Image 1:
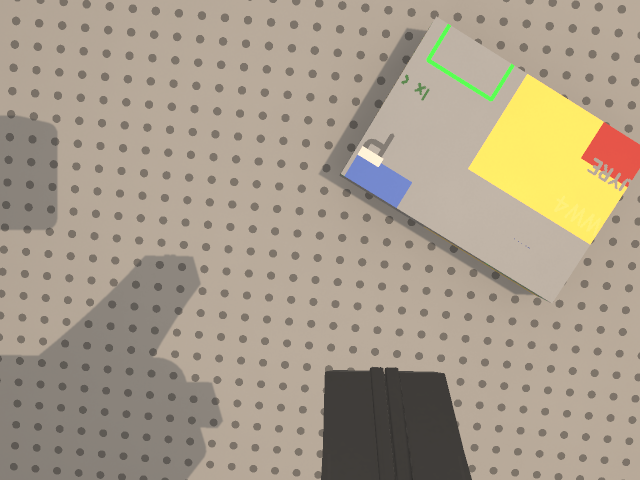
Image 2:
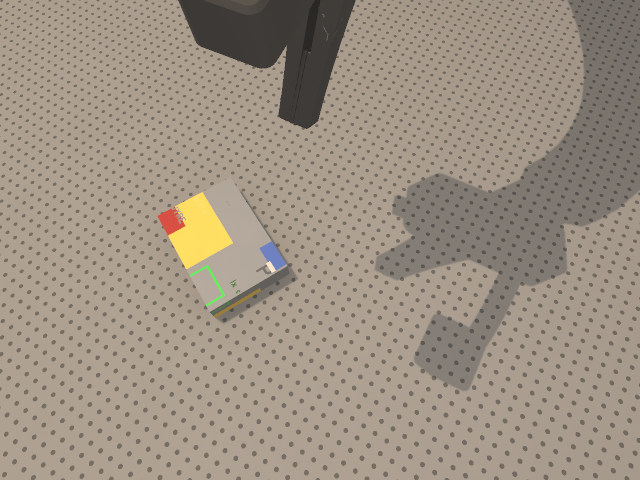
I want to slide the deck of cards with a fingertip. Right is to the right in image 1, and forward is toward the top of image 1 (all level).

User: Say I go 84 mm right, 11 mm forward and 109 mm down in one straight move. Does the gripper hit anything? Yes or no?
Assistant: No
